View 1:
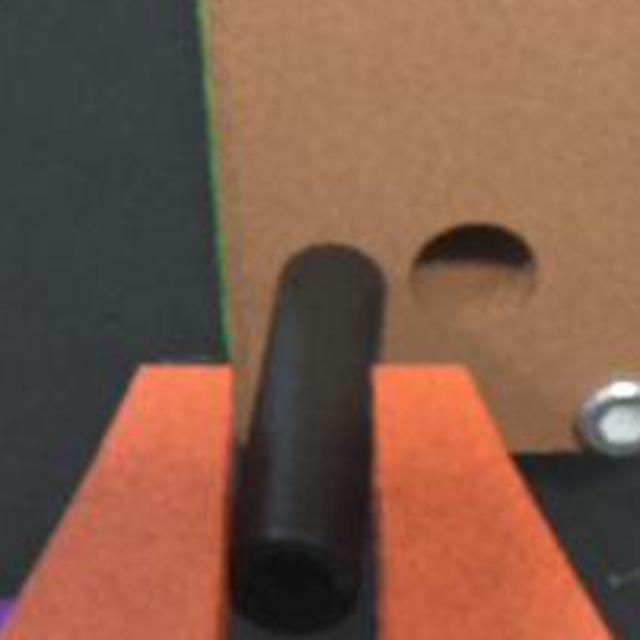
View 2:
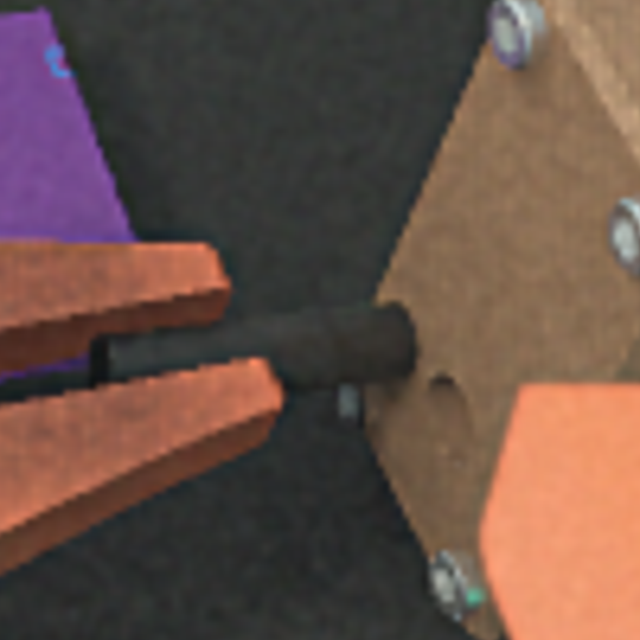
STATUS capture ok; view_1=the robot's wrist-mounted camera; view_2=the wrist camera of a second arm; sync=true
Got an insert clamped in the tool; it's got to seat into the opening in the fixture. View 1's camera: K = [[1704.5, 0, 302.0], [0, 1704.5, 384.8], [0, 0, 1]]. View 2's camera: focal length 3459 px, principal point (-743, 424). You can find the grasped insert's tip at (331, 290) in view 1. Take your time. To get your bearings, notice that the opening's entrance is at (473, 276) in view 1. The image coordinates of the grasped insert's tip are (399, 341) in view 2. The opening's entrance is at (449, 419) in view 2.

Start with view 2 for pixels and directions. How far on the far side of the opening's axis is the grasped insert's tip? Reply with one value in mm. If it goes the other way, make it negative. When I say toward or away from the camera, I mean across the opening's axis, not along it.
+5.2

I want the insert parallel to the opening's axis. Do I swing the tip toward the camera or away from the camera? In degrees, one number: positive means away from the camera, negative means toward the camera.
+1
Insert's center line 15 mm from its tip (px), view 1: (313, 423)
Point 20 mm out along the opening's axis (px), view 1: (500, 470)
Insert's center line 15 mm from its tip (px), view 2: (248, 358)
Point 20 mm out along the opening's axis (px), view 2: (249, 463)
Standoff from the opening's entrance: 0.5 mm
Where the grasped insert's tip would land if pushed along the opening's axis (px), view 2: (404, 340)
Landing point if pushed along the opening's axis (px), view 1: (331, 286)
